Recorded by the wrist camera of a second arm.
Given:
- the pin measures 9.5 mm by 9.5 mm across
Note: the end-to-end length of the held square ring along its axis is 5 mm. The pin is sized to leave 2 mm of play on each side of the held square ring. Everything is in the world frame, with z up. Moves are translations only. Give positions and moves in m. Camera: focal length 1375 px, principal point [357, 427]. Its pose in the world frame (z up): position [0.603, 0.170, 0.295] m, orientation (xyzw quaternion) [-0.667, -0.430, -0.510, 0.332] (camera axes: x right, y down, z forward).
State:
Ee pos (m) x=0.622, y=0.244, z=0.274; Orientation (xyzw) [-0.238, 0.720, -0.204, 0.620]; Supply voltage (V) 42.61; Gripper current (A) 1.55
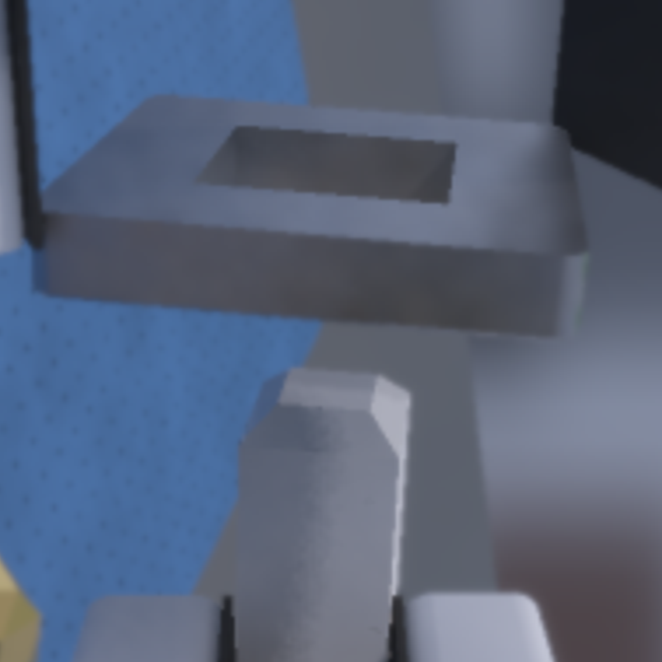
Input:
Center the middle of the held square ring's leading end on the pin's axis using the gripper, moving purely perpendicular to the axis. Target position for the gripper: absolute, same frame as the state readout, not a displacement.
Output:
x=0.622, y=0.244, z=0.274
